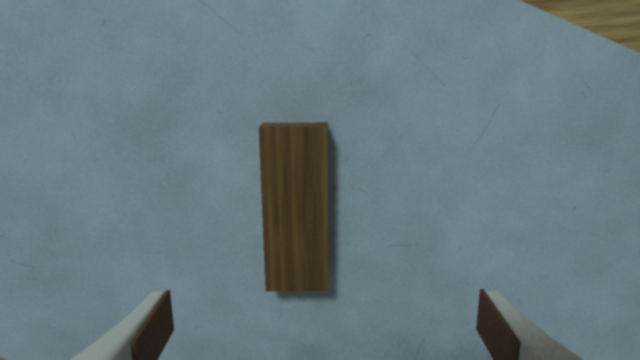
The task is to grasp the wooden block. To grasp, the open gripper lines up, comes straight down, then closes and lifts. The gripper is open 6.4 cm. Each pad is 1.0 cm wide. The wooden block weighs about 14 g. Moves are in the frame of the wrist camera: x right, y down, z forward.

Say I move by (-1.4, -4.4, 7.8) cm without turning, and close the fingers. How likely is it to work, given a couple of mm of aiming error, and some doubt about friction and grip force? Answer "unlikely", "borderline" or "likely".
likely
